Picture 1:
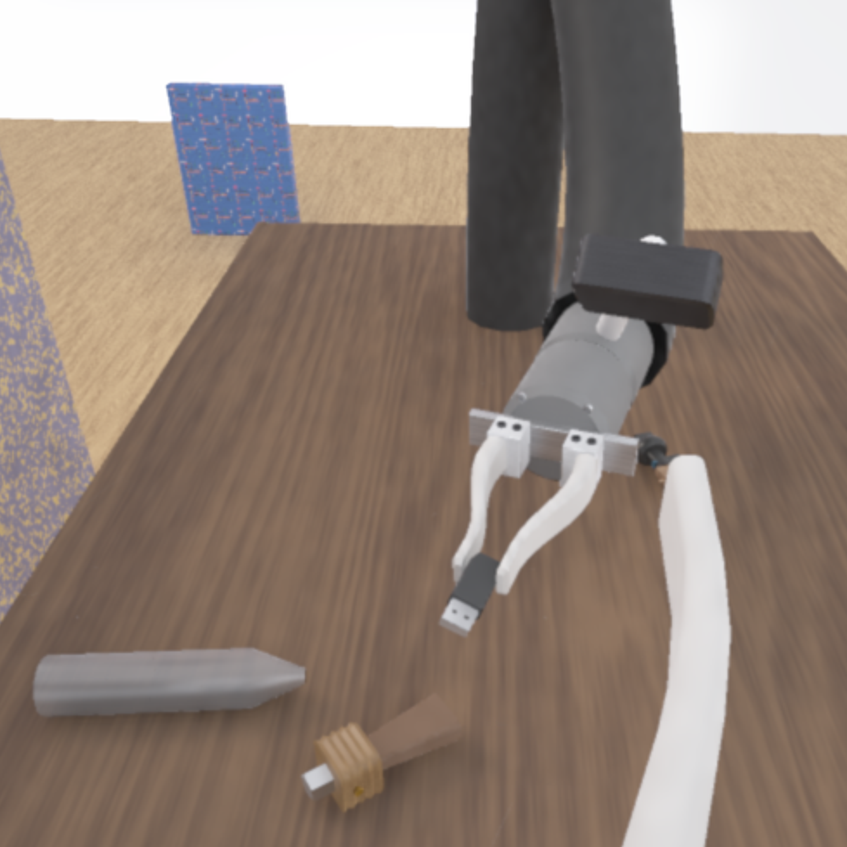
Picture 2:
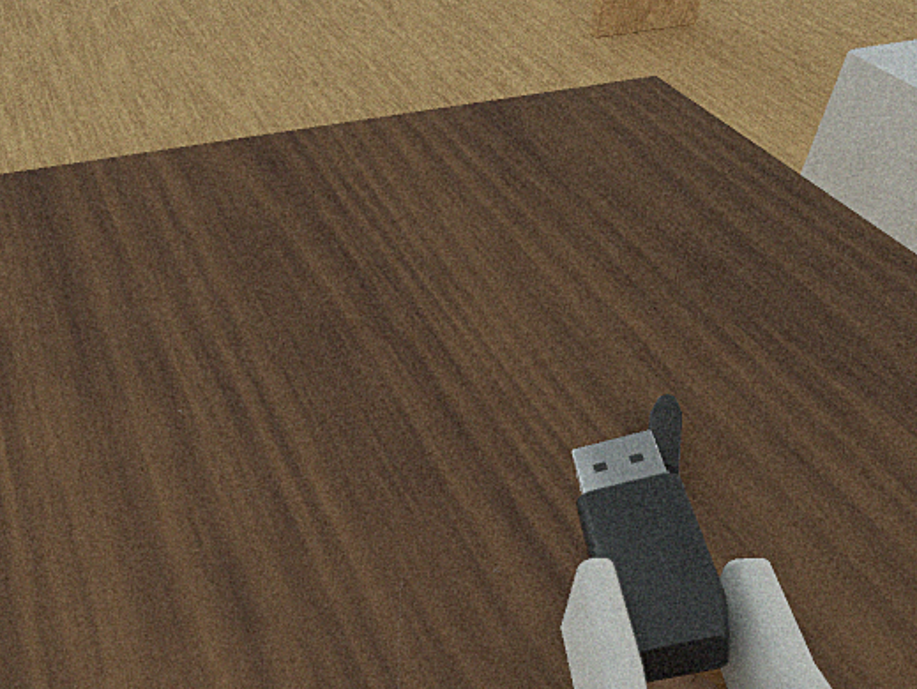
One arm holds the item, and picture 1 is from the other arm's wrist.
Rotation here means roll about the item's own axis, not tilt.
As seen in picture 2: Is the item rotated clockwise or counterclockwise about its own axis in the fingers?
Counterclockwise

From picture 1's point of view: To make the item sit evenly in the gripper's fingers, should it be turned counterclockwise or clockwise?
Counterclockwise

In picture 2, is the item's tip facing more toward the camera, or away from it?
Away
